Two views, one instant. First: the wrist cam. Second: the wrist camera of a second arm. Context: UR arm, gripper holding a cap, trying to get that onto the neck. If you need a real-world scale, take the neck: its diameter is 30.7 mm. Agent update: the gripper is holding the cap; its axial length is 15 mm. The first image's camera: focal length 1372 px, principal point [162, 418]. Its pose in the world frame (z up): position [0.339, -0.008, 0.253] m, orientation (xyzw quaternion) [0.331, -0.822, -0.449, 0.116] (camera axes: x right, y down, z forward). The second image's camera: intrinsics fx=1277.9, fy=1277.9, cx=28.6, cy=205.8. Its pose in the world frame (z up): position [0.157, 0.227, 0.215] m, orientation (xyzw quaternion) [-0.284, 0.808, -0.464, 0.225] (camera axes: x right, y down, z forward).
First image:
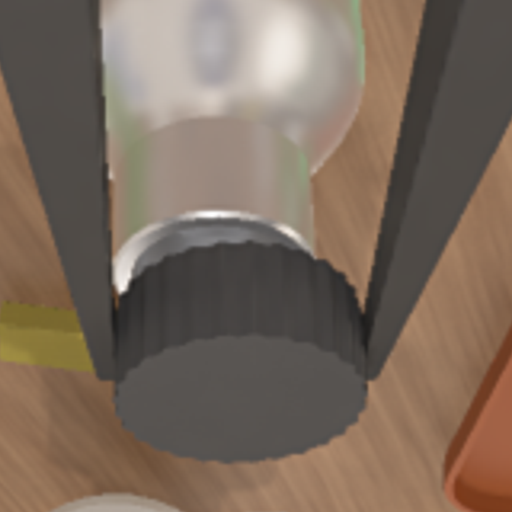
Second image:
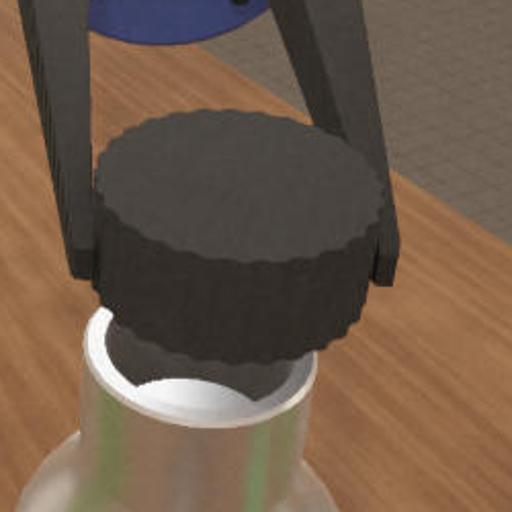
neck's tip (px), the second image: [199, 343]
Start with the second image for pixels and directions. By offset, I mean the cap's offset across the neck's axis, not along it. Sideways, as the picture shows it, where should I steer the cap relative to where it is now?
Further left
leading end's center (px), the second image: [226, 276]
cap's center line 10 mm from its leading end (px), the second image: [233, 212]
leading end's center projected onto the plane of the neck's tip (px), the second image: [220, 329]
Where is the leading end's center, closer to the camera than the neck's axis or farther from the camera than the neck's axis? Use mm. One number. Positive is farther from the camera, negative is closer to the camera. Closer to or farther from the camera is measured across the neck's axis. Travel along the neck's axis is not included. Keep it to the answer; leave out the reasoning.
3.5
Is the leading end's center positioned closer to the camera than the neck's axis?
no
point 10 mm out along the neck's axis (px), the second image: [206, 282]
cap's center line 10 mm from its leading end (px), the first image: [239, 373]
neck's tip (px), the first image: [214, 277]
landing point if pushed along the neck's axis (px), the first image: [235, 265]
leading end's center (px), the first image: [237, 315]
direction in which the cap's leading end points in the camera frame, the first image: [0.00, -0.87, 0.50]
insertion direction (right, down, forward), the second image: [-0.01, 0.83, 0.55]
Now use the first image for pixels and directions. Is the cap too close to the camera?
Yes.
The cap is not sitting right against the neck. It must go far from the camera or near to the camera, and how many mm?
Far from the camera, by 2.9 mm.
